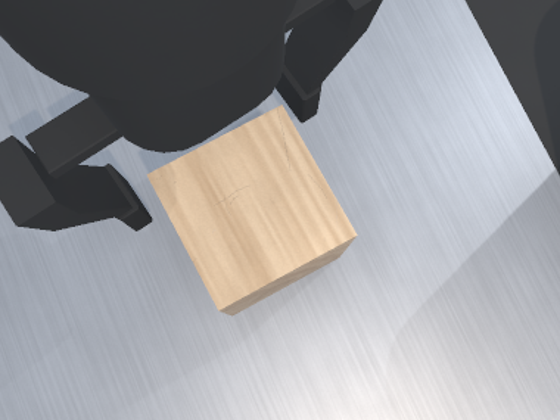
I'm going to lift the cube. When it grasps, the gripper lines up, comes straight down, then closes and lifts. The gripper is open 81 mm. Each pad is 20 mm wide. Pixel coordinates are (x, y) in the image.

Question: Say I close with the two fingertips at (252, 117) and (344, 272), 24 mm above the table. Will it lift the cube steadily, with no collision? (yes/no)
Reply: yes
